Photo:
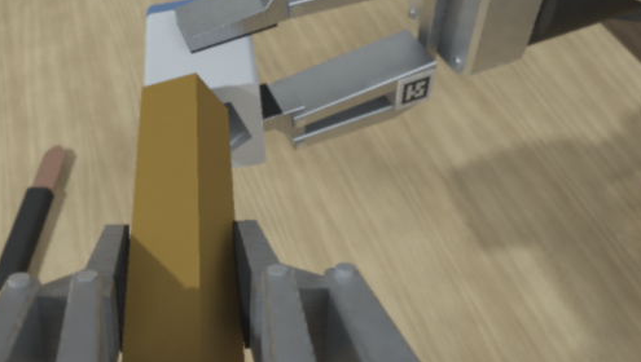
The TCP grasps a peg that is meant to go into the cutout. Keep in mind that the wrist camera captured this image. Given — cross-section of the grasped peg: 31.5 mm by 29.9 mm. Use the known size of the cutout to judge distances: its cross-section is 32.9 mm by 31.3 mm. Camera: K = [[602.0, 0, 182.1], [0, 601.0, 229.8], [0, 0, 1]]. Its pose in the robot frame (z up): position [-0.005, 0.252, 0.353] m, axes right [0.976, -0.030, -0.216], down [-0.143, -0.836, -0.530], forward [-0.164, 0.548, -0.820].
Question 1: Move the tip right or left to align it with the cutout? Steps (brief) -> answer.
Tip at (181,107), cutout at (208,133)
Gap along the axis ≈ 2.7 mm
Pushed straight in, it lands at (181,102)
Its miss has a component of 25.8 px left
Scale that way ≈ 2.71 px/mm
Offset = 25.8 / 2.71 = 9.5 mm
Answer: Right

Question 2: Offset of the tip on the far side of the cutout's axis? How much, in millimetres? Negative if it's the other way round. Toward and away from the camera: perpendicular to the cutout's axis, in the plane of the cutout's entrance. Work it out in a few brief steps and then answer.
Tip at (181,107), cutout at (208,133)
Gap along the axis ≈ 2.7 mm
Pushed straight in, it lands at (181,102)
Its miss has a component of 32.7 px towards the camera
Scale that way ≈ 2.01 px/mm
Offset = 32.7 / 2.01 = 16.3 mm
Answer: -16.3

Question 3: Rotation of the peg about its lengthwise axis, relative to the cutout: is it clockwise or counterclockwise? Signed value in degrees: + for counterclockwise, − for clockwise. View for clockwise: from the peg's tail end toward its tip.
8

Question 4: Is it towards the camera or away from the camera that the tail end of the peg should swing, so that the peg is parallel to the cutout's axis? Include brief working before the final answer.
If it were straight, the peg would be seen about 42° from end-on
It's seen about 39° from end-on
Its tail end leans 42 - 39 = 3° towards the camera, so its tip points away from the camera
Answer: Away

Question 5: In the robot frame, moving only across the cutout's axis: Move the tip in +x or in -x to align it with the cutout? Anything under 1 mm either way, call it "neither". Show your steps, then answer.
Move right ≈ 9.5 mm, along [0.99, -0.01, -0.17]
Move away from the camera ≈ 16.2 mm, along [-0.17, -0.06, -0.98]
x: 9.5 × 0.99 + 16.2 × -0.17 = 6.7 mm
Answer: +x

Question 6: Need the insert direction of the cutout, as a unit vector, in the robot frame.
[0.00, 1.00, -0.06]

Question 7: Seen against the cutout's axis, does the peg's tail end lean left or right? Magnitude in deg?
Left, 1 deg

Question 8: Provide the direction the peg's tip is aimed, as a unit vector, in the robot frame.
[0.01, 0.99, -0.11]

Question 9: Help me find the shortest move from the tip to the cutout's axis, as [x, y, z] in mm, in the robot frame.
[6.6, -1.0, -17.6]
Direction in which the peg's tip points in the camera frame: [0.00, -0.78, 0.63]
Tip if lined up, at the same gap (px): (208,138)
